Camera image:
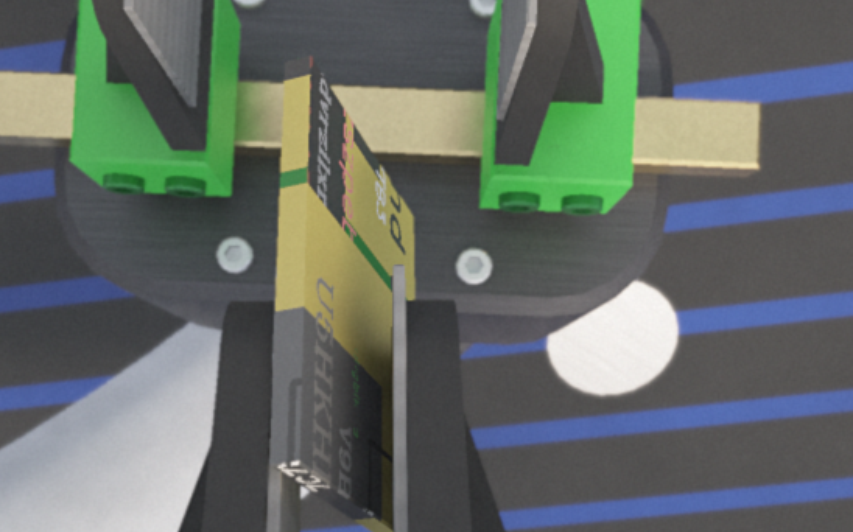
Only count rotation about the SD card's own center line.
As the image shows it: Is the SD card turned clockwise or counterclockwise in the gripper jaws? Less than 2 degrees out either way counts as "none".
Counterclockwise
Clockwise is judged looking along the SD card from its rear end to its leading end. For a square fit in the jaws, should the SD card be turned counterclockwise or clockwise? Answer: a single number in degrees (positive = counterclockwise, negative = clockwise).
-20
